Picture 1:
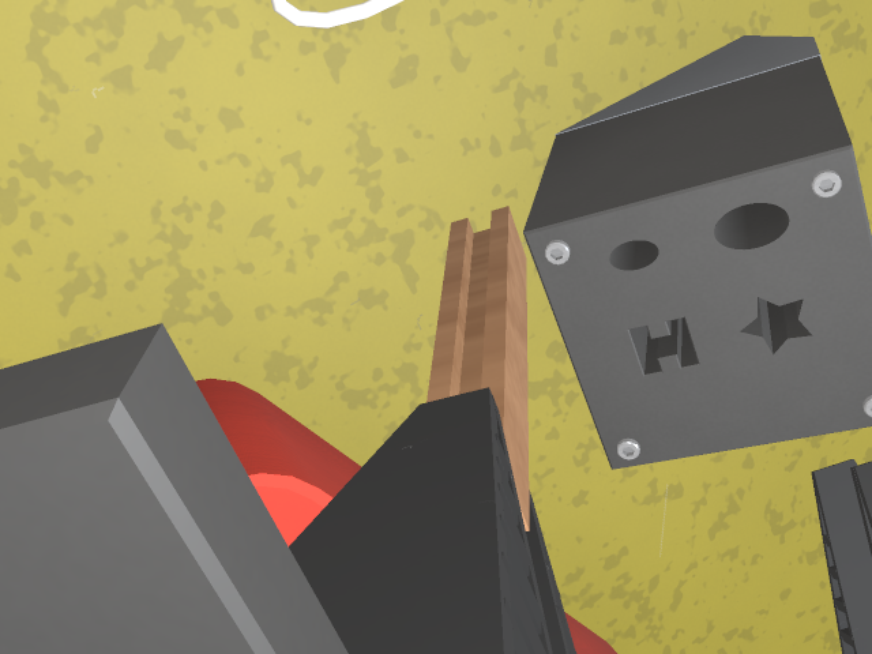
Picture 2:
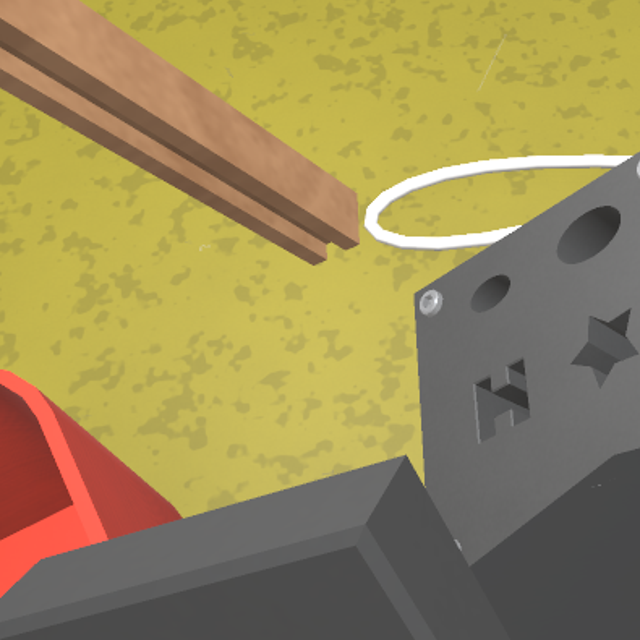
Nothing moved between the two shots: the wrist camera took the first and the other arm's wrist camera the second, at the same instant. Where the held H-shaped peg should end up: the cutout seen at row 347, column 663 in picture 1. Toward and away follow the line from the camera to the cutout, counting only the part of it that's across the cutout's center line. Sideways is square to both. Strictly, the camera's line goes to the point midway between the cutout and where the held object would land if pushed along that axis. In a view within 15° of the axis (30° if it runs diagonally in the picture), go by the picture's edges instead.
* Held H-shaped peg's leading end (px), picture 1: [489, 238]
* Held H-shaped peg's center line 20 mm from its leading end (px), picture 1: [485, 293]
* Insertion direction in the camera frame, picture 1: [0.22, -0.51, 0.83]
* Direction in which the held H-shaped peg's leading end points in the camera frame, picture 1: [0.08, -0.52, 0.85]
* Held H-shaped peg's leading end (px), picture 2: [337, 231]
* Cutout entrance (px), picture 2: [500, 400]
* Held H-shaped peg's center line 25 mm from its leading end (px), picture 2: [221, 158]
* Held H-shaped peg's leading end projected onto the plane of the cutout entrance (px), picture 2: [404, 267]
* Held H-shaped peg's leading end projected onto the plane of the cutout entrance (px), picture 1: [502, 204]
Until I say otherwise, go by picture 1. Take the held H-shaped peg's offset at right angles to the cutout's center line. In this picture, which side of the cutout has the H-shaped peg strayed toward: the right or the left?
It has strayed toward the left.
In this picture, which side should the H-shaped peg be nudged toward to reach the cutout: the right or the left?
It should be nudged toward the right.
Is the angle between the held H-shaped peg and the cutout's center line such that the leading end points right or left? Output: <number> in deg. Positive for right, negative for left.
-8
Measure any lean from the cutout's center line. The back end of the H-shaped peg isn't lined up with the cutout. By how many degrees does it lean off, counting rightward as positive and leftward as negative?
+8°
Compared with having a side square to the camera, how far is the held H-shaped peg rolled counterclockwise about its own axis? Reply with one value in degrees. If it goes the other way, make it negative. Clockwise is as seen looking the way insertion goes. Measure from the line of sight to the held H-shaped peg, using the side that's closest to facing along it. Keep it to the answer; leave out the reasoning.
+21
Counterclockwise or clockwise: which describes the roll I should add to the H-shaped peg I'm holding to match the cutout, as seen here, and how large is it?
Counterclockwise, 2°.
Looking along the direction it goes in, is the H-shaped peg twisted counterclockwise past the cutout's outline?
No.
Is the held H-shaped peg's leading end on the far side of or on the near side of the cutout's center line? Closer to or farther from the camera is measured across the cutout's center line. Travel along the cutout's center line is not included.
Near side
